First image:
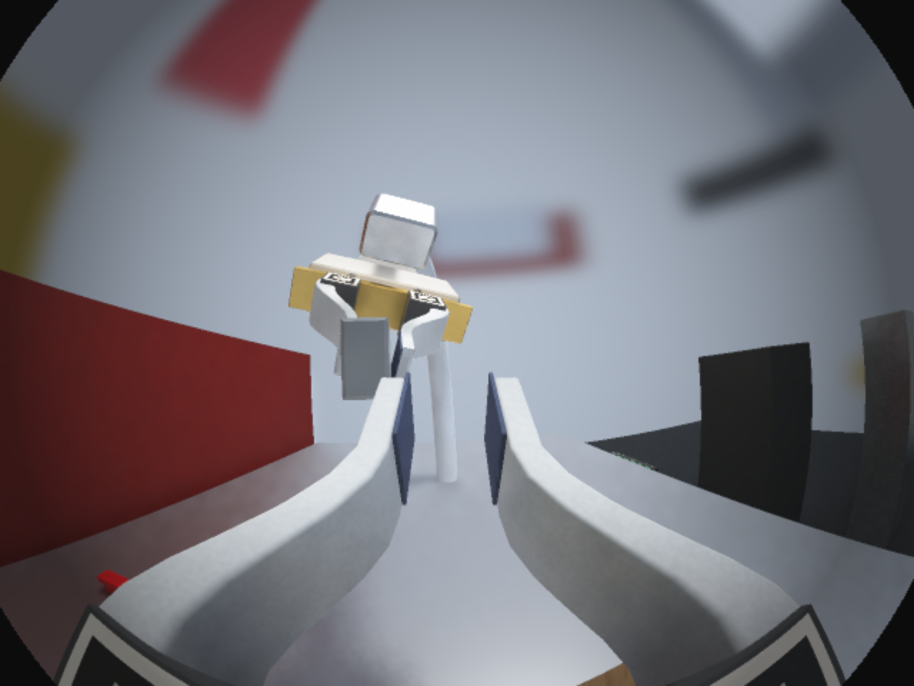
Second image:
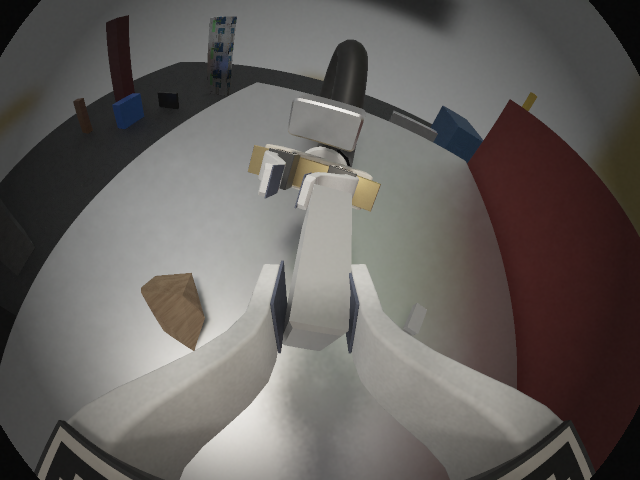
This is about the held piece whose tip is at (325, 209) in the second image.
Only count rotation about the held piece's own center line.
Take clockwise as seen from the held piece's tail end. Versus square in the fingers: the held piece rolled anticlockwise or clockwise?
Clockwise
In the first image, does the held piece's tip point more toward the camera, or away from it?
Toward
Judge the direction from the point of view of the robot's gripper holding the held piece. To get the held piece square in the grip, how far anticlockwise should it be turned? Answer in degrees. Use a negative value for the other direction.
+13
